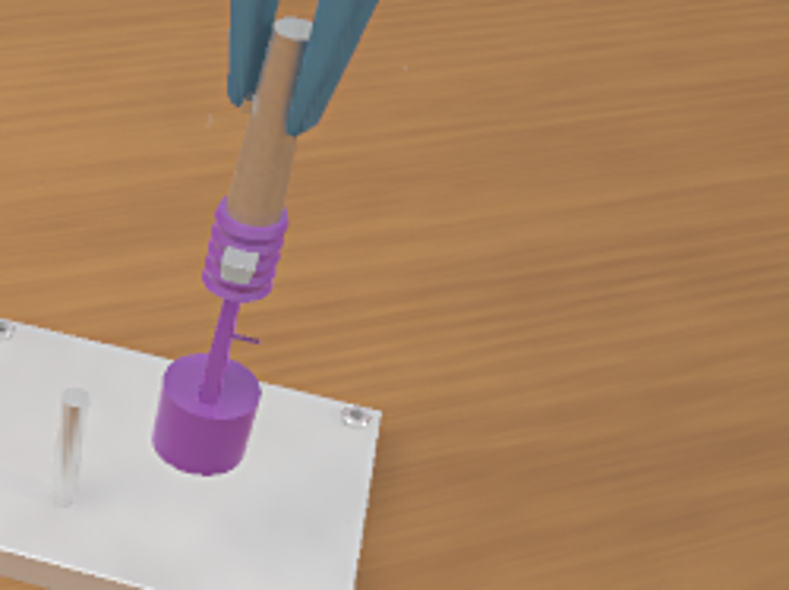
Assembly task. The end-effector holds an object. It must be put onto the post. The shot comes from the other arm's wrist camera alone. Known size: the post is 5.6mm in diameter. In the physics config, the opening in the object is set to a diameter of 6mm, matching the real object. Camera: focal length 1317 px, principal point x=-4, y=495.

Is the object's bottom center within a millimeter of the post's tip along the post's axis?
Yes
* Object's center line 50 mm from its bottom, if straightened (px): x=254, y=209
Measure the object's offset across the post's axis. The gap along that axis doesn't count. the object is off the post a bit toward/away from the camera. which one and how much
toward, 6.7 mm
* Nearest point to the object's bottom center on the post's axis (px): x=76, y=396
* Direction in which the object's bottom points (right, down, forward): [-0.06, 0.70, 0.72]
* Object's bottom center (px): x=198, y=443
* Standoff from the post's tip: 0.2 mm
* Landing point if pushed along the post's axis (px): x=198, y=444
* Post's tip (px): x=75, y=397
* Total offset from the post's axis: 24.5 mm
